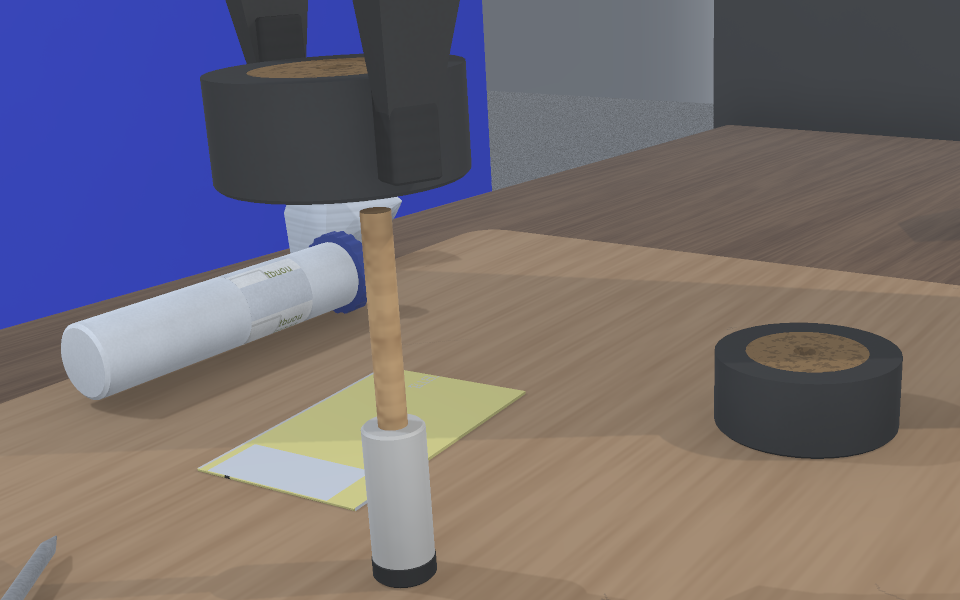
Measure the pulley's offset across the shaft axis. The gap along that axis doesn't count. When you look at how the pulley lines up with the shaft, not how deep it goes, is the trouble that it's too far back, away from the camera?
No
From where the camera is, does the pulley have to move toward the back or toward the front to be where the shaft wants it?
back
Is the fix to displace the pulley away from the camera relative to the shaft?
Yes
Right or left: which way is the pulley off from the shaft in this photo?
It's off to the left.
